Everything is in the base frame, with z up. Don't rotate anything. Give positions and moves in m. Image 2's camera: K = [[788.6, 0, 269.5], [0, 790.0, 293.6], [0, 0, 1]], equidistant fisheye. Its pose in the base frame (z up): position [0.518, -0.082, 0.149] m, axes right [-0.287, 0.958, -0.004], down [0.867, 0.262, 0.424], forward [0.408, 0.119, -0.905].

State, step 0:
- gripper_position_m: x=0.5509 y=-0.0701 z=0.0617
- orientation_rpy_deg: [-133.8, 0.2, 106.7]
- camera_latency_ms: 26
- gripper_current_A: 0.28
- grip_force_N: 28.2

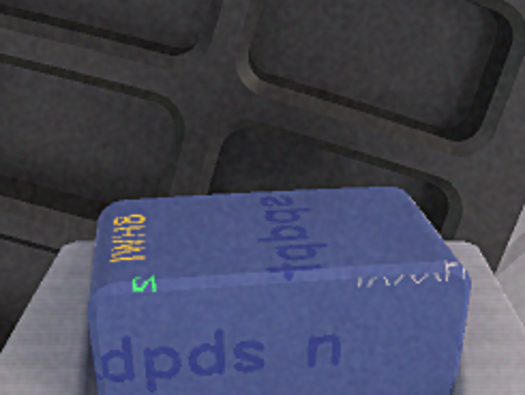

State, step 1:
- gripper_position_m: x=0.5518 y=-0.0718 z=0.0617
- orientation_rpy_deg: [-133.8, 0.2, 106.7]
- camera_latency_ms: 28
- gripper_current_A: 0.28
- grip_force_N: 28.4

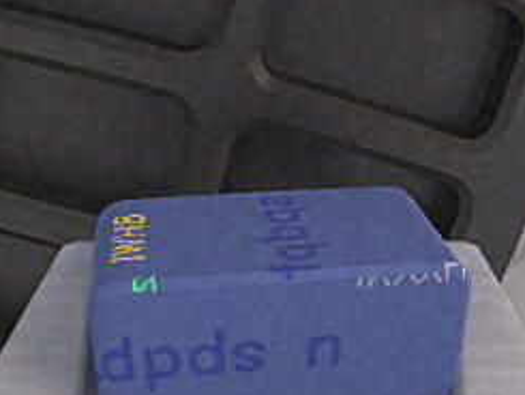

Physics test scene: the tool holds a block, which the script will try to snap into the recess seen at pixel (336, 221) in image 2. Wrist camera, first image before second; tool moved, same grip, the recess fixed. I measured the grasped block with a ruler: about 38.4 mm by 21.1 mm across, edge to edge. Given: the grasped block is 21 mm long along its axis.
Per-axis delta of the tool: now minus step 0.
x=0.0009 y=-0.0017 z=0.0000
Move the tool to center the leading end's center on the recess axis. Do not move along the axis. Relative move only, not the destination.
x=0.0024 y=0.0137 z=0.0000
